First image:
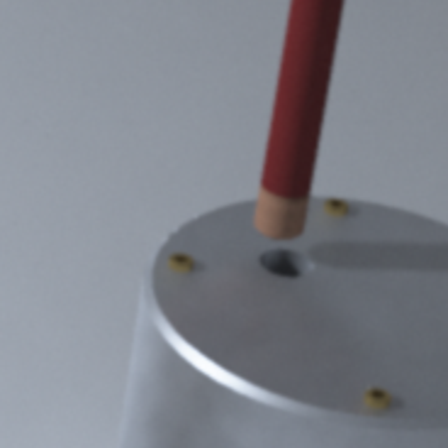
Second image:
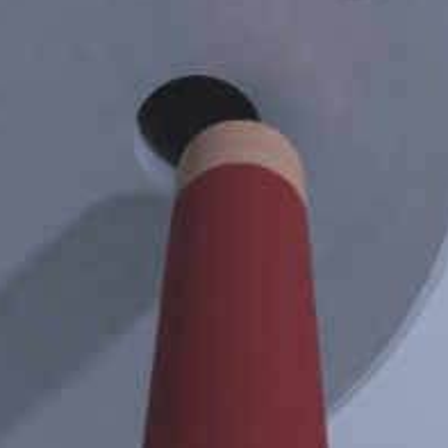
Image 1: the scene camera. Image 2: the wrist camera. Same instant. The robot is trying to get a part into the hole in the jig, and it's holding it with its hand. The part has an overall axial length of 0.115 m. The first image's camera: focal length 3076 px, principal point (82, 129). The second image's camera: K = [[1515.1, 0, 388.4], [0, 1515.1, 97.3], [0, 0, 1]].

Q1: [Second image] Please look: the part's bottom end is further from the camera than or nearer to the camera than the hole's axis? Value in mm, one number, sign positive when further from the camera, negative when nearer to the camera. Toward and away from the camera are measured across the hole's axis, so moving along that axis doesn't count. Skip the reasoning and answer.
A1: 1
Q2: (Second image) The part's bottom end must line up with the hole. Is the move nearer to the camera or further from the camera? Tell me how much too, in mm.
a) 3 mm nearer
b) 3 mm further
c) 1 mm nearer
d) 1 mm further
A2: c
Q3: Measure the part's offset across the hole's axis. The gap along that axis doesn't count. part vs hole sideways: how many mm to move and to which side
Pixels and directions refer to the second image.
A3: 4 mm, left
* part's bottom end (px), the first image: (278, 229)
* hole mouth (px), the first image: (285, 263)
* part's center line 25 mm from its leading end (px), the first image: (295, 132)
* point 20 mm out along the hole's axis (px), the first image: (299, 186)
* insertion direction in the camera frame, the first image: [-0.12, 0.87, 0.48]
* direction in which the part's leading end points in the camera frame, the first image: [-0.12, 0.87, 0.48]
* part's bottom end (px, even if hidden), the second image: (240, 175)
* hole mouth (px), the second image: (198, 136)
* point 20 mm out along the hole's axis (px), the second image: (190, 220)
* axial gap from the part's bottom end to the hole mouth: 6 mm
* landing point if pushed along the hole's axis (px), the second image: (240, 150)
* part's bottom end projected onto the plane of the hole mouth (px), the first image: (274, 254)
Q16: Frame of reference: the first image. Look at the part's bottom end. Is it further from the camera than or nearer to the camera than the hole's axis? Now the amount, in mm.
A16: further, 3 mm
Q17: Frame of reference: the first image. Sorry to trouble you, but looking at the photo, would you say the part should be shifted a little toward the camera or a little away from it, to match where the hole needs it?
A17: toward
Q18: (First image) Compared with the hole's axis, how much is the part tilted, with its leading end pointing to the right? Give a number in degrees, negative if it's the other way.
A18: 0
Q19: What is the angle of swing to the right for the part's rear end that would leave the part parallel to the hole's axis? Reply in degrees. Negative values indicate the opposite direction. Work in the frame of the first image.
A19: 0
